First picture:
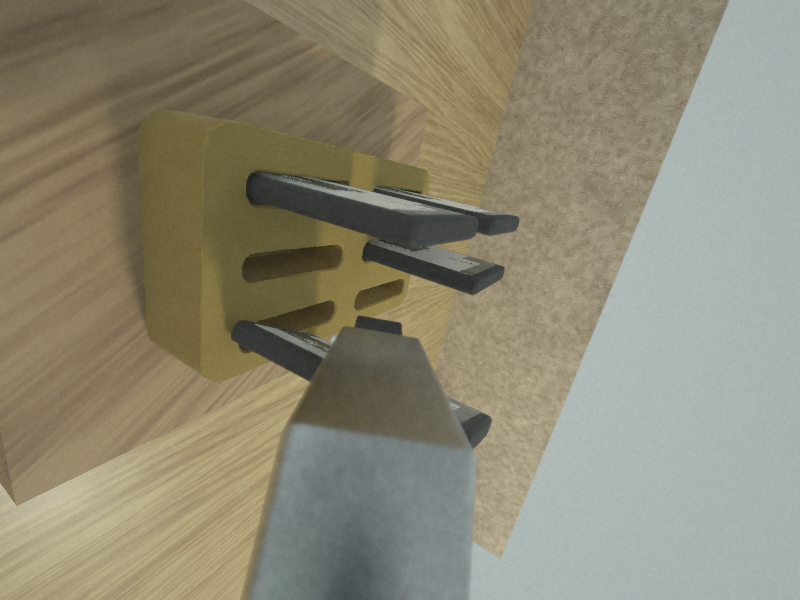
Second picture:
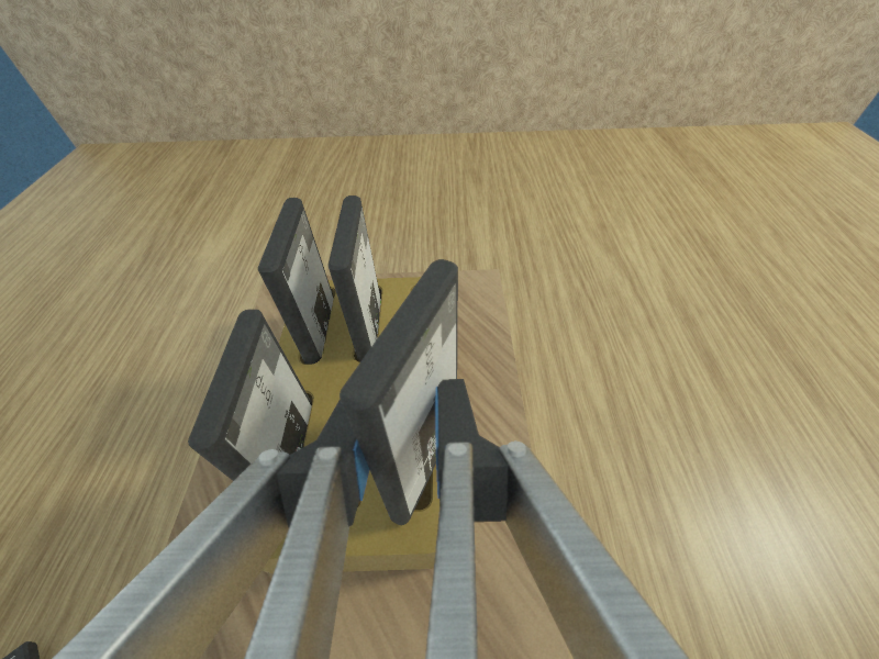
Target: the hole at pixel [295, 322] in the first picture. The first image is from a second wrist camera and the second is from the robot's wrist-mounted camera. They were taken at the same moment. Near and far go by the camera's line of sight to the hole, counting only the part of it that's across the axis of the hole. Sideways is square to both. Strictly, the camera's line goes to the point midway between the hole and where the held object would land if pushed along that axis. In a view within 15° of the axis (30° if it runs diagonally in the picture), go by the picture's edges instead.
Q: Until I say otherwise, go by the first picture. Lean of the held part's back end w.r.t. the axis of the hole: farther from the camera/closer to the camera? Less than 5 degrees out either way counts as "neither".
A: neither
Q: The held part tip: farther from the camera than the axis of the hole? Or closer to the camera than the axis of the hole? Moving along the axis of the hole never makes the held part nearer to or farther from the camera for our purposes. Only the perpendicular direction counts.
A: Closer
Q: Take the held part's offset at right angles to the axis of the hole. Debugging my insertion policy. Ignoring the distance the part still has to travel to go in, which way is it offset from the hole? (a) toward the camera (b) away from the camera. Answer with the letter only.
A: a
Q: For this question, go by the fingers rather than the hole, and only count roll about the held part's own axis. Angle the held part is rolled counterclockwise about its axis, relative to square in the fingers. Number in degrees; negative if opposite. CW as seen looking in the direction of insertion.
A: -25.7
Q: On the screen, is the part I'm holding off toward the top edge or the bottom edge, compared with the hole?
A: bottom
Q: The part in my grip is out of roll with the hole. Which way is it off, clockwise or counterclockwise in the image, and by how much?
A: Clockwise, by 25.7°.
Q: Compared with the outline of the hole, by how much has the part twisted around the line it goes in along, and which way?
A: Clockwise, 25.7°.
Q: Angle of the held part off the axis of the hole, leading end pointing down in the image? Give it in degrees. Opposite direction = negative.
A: 1.0
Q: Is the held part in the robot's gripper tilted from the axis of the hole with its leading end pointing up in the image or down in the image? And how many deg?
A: 1.0 degrees down
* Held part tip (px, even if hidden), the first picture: [278, 337]
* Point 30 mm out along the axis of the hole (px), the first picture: [344, 346]
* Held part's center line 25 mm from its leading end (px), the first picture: [321, 358]
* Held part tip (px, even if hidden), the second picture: [426, 462]
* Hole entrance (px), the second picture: [417, 442]
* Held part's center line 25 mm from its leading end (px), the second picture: [422, 438]
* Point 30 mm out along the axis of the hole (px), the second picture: [412, 412]
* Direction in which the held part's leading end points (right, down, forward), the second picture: [0.03, 0.66, 0.75]
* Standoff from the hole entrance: 0.8 mm
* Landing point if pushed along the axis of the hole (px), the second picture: [426, 463]
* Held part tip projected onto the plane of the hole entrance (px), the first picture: [277, 336]
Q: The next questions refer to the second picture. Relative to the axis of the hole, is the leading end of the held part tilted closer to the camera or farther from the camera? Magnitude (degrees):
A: 1.5 degrees closer
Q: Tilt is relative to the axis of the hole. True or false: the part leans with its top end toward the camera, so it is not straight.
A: False
